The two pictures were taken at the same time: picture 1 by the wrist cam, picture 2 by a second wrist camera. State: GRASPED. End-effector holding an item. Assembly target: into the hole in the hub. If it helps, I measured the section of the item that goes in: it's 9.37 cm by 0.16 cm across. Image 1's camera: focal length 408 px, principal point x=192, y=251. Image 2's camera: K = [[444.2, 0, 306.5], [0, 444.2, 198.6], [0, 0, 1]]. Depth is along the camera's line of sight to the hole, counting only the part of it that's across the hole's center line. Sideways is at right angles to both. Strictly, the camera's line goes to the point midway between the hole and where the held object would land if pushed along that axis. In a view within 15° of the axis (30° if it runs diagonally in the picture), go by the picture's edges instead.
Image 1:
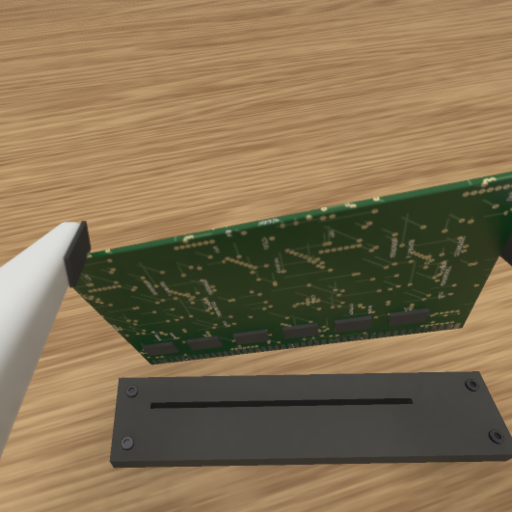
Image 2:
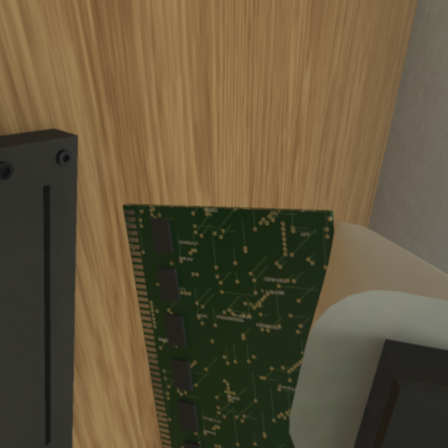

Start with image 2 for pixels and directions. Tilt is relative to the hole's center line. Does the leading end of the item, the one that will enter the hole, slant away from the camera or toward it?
away
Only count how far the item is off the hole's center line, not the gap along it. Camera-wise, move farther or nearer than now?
Nearer
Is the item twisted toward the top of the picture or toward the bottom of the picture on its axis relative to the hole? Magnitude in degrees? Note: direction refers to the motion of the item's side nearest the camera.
1° up
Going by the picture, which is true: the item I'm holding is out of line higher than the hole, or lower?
higher
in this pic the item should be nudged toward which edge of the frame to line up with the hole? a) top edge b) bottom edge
b
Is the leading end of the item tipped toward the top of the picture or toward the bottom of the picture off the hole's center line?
Down
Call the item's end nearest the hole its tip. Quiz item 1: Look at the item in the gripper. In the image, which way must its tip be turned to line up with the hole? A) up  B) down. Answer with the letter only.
A
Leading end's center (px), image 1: x=293, y=346
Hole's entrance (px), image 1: x=281, y=403
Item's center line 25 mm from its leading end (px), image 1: x=283, y=308
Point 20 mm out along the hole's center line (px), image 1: x=290, y=380
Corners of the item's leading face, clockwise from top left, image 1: x=158, y=359, x=450, y=324, x=452, y=329, x=158, y=364
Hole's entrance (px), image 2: x=47, y=329
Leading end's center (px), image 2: x=148, y=355
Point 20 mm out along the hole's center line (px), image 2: x=100, y=352
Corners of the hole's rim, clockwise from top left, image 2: x=43, y=192, x=50, y=190, x=50, y=437, x=45, y=442
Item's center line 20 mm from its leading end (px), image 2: x=204, y=366
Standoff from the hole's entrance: 3.2 cm
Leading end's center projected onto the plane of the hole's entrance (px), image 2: x=62, y=319
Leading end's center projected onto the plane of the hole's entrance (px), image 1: x=278, y=387
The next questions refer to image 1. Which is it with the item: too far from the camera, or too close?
Too far from the camera, 5 mm.
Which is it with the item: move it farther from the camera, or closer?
Move it closer to the camera, 5 mm.
